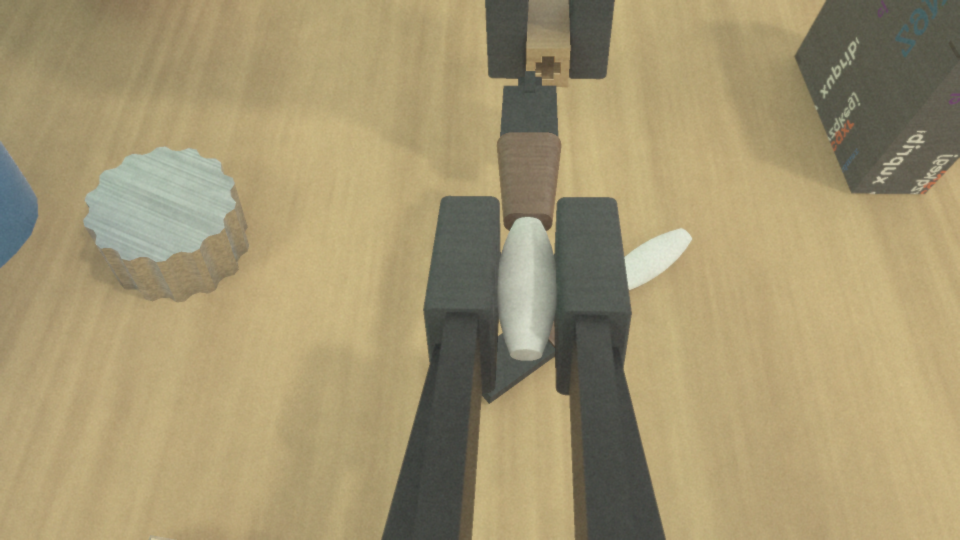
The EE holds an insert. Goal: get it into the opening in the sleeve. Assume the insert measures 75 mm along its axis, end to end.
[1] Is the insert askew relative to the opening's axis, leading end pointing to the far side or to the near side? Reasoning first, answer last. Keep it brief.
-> Leading end at (529, 80)
50 mm back along its center line: (527, 234)
If it were straight, that would be at (523, 245)
The difference has a component of 10.0 px to the near side
At about 4.7 px/mm, that's 10.0 / 4.7 = 2.1 mm
Its tail end leans asin(2.1 / 50) = 2° that way, so its leading end points to the far side
So: far side
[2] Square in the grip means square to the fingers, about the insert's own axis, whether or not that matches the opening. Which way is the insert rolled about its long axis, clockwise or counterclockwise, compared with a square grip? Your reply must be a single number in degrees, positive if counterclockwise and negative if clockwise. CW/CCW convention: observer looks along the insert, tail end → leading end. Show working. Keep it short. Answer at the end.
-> Across its leading end, its midline runs from (519, 80) to (540, 80)
Square in the fingers, that would run from (519, 80) to (540, 80)
So it's rolled about 0°
So: 0
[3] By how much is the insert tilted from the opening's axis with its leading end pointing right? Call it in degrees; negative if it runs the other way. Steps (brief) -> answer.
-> Leading end at (529, 80)
50 mm back along its center line: (527, 234)
If it were straight, that would be at (523, 245)
The difference has a component of 4.3 px right
At about 6.37 px/mm, that's 4.3 / 6.37 = 0.7 mm
Its tail end leans asin(0.7 / 50) = 1° that way, so its leading end points left
So: -1
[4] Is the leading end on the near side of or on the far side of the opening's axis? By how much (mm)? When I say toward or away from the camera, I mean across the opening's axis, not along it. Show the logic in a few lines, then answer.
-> Leading end at (529, 80), opening at (547, 68)
Gap along the axis ≈ 6.5 mm
Pushed straight in, it lands at (530, 65)
Its miss has a component of 3.1 px to the near side
Scale that way ≈ 4.24 px/mm
Offset = 3.1 / 4.24 = 0.7 mm
So: 0.7 mm to the near side
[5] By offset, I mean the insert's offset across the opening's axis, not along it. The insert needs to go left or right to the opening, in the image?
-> Right
